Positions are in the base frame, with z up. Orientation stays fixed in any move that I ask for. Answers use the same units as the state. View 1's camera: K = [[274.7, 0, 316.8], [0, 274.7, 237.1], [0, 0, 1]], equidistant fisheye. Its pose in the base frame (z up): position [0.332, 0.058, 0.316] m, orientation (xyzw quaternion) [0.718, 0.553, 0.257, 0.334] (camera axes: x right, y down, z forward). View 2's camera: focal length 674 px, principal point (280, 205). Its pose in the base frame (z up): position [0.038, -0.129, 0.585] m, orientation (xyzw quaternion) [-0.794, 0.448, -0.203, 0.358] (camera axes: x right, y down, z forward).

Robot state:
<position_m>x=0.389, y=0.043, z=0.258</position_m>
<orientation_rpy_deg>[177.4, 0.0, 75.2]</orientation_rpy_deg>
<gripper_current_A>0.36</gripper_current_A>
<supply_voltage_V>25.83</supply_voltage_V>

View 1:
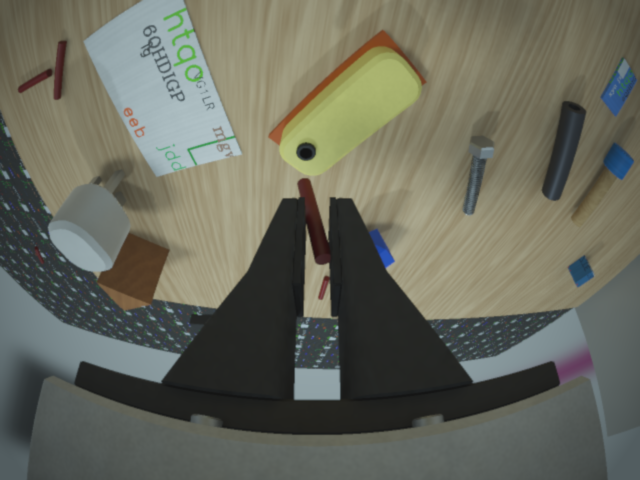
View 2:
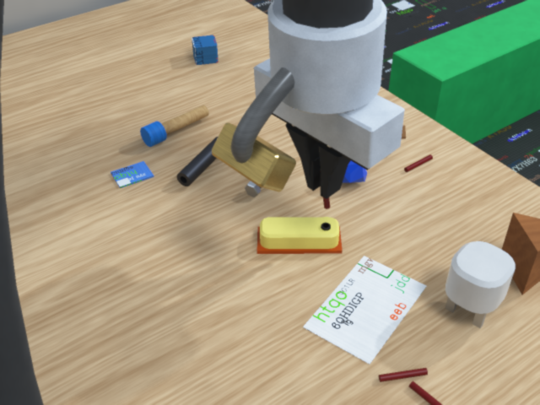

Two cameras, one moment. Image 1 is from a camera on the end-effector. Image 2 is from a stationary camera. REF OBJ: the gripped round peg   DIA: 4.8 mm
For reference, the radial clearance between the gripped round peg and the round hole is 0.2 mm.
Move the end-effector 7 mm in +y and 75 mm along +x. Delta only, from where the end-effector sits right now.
x=0.075, y=0.007, z=0.000
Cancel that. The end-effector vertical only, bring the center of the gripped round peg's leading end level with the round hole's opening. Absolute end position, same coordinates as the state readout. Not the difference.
x=0.389, y=0.043, z=0.239
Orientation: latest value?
[177.4, 0.0, 75.2]
